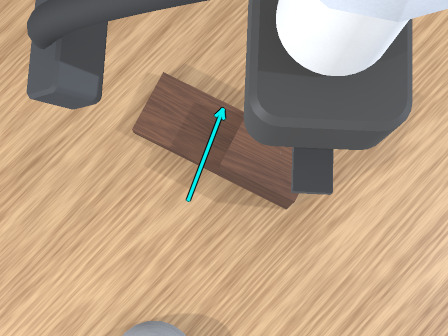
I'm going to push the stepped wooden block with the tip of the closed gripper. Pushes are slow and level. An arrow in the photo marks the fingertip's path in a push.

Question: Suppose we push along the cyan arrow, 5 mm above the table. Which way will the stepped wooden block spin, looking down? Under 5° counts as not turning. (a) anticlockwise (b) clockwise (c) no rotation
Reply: b

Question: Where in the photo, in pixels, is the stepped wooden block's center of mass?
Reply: (251, 149)

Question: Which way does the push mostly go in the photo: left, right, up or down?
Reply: up
